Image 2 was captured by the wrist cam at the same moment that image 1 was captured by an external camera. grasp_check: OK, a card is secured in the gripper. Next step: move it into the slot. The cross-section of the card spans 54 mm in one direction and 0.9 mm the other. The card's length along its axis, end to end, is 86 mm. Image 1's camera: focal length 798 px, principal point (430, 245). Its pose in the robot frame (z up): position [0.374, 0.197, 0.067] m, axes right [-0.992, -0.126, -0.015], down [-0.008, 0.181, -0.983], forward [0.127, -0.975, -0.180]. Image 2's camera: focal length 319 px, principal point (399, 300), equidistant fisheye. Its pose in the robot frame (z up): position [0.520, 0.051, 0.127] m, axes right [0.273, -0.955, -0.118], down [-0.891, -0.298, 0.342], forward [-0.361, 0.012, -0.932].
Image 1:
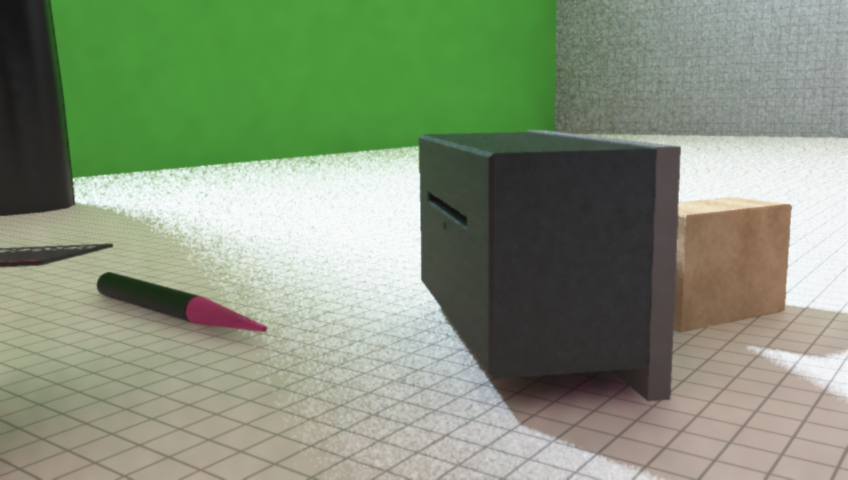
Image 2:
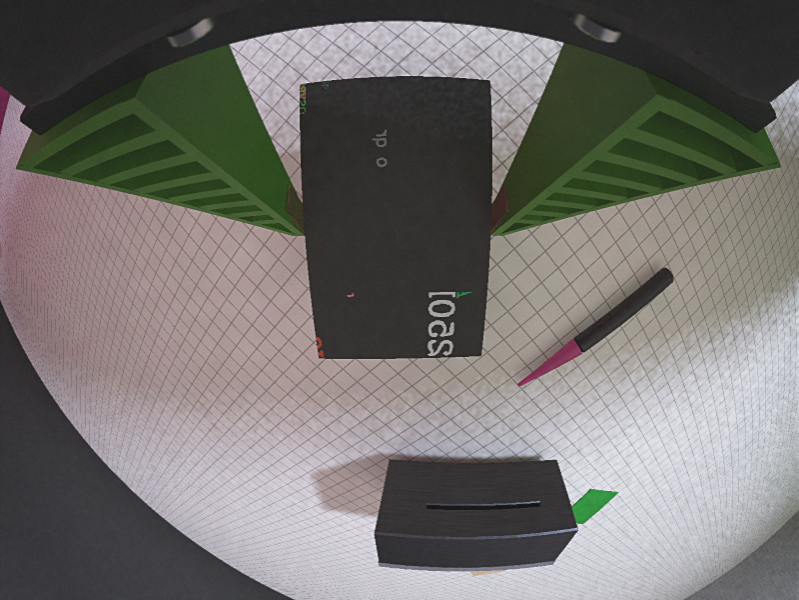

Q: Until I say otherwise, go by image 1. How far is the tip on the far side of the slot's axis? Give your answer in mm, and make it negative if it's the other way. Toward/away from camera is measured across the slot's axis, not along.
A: -39
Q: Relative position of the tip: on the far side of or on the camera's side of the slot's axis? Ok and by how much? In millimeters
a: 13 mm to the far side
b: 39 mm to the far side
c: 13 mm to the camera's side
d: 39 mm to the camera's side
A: d
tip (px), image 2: (400, 358)
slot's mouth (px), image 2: (485, 506)
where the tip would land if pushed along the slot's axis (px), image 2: (402, 503)
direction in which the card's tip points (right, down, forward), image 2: [0.02, 0.94, 0.34]
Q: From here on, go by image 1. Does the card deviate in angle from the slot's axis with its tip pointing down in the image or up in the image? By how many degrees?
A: 0°
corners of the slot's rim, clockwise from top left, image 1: (427, 192), (466, 218), (466, 228), (427, 200)
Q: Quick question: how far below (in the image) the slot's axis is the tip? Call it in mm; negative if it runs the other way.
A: 7
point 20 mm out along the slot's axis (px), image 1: (370, 211)
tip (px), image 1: (83, 252)
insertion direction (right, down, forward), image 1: [0.99, -0.04, 0.16]
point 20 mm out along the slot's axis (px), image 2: (492, 482)
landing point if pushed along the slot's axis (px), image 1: (477, 235)
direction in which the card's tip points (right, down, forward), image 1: [0.99, -0.04, 0.16]
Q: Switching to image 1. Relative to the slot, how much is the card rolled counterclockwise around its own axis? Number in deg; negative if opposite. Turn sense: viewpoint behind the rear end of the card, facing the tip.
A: 7
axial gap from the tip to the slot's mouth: 83 mm
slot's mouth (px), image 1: (444, 208)
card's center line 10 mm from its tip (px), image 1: (31, 254)
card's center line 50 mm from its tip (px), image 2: (397, 199)
